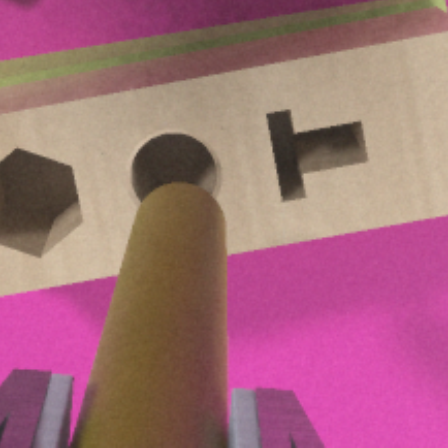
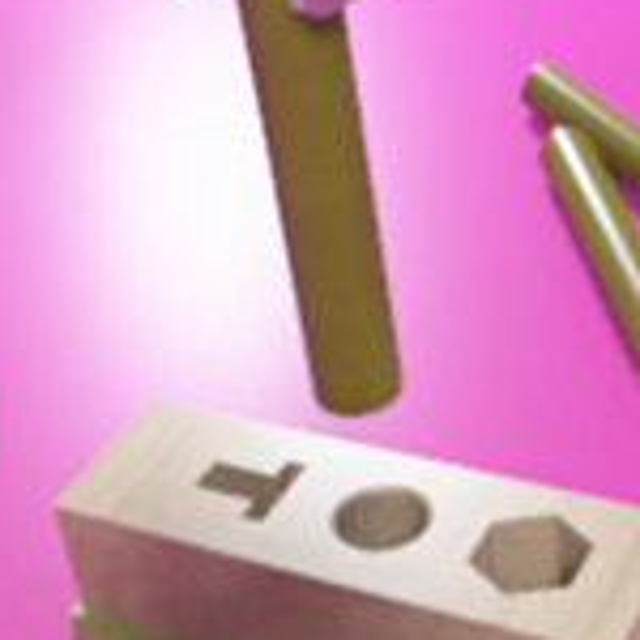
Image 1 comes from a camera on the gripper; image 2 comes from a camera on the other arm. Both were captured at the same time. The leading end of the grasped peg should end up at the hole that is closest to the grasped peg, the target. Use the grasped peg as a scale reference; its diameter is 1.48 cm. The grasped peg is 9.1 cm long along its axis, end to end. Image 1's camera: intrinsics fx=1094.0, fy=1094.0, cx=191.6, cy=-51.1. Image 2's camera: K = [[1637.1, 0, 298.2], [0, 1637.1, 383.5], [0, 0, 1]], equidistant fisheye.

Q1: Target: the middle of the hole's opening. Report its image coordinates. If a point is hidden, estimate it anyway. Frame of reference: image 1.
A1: (173, 176)
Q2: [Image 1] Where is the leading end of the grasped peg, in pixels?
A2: (179, 228)
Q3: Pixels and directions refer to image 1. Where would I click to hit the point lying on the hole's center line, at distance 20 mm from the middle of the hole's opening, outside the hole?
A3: (171, 213)
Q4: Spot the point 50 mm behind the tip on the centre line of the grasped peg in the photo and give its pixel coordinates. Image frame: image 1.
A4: (162, 356)
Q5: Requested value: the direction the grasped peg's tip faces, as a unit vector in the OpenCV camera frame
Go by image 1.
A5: [0.03, -0.04, 1.00]
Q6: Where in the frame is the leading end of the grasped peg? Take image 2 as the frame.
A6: (358, 387)
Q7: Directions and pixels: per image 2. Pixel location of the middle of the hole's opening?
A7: (381, 517)
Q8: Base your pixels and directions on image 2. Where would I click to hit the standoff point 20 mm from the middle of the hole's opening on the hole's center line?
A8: (368, 422)
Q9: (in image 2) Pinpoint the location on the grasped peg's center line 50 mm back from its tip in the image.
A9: (310, 115)
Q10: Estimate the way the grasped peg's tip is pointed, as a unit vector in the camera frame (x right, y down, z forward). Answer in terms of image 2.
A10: [0.16, 0.77, 0.62]
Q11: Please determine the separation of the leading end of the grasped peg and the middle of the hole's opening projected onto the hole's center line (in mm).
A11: 26.0 mm
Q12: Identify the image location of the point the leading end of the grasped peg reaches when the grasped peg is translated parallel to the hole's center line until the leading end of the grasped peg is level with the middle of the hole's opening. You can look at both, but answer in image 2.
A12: (375, 513)
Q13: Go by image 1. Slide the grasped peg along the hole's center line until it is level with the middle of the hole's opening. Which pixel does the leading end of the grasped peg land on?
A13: (182, 178)
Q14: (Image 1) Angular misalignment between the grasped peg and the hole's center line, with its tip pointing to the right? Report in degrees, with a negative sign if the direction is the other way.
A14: +2
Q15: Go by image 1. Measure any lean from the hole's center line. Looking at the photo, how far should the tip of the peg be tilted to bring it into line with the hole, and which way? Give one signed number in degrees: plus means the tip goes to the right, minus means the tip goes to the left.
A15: -2°
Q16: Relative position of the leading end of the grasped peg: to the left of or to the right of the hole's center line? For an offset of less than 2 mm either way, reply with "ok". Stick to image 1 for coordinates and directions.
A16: ok
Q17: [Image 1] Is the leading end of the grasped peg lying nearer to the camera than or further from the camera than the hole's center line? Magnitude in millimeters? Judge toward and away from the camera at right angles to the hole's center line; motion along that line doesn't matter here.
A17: Further, 0.3 mm
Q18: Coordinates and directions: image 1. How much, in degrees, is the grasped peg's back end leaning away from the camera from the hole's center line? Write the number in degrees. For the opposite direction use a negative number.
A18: -4
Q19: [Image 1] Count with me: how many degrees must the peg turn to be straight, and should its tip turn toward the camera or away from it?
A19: 4 degrees, toward the camera.
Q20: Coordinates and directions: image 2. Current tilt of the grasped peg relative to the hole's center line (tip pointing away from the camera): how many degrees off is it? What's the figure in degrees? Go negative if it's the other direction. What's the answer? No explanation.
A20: +4
